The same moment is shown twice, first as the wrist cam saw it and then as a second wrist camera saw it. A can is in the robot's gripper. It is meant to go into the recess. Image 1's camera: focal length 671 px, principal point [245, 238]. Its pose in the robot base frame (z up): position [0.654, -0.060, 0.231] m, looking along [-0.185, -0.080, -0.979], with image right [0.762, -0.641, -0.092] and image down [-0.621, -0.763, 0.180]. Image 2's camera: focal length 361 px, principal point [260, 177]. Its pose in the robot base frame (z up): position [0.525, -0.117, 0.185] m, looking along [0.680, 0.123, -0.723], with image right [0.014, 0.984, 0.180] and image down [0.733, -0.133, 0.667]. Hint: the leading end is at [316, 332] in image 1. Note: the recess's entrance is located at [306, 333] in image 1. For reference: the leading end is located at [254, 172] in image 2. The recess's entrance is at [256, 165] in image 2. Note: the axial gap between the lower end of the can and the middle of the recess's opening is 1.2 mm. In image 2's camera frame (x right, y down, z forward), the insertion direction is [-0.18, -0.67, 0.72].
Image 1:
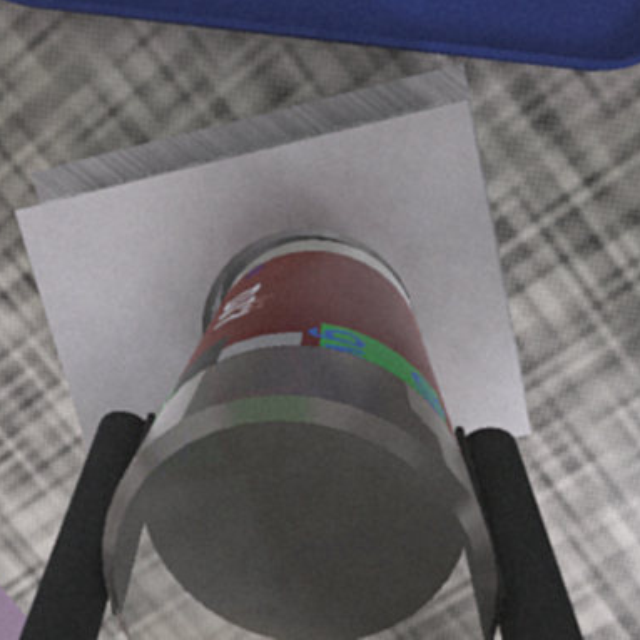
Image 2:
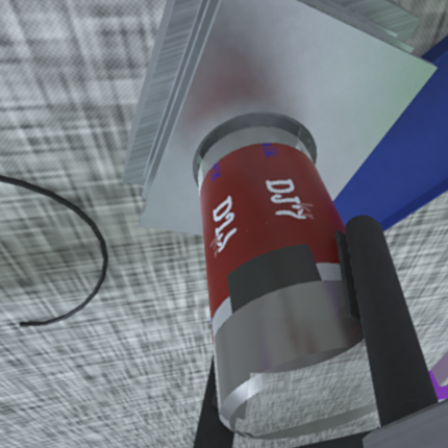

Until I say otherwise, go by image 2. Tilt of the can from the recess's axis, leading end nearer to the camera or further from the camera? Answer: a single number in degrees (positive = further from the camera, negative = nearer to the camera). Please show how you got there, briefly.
Leading end at [254, 172]
50 mm back along its center line: [283, 273]
If it were straight, that would be at [282, 278]
The difference has a component of 4.3 px nearer to the camera
At about 1.73 px/mm, that's 4.3 / 1.73 = 2.5 mm
Its back end leans asin(2.5 / 50) = 3° that way, so its leading end points further from the camera
Answer: 3

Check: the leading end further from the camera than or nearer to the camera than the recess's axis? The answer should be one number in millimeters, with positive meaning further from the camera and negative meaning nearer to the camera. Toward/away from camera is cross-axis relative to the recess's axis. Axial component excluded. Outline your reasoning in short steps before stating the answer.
Image 2: leading end at [254, 172], recess at [256, 165]
Image 1: leading end at [316, 332], recess at [306, 333]
Let g be the gap along the axis, d the offset away from image 2's camera, and s the offset to the right in image 2
s ≈ -1.2 mm
In image 2 it looks 2.2 mm out along the axis: 0.67 g + 0.75 d = 2.2
In image 1 it looks -0.2 mm out along the axis: 0.31 g - 0.72 d - 0.62 s = -0.2
Solving: g = 1.2 mm, d = 1.8 mm
Answer: 1.8

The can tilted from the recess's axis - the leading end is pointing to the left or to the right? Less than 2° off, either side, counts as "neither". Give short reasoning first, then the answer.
Leading end at [254, 172]
50 mm back along its center line: [283, 273]
If it were straight, that would be at [282, 278]
The difference has a component of 2.6 px to the right
At about 3.28 px/mm, that's 2.6 / 3.28 = 0.8 mm
Its back end leans asin(0.8 / 50) = 1° that way, so its leading end points to the left
Answer: neither
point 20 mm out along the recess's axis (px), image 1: [306, 363]
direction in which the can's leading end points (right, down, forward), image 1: [0.14, -0.21, 0.97]
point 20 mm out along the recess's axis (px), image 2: [265, 201]
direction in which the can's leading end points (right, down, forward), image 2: [-0.19, -0.63, 0.76]
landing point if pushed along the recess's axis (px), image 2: [254, 170]
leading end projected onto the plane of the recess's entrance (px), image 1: [316, 330]

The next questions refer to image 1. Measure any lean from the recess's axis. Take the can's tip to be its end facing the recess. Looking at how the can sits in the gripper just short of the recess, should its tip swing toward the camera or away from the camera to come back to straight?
Its tip should swing 2° away from the camera.
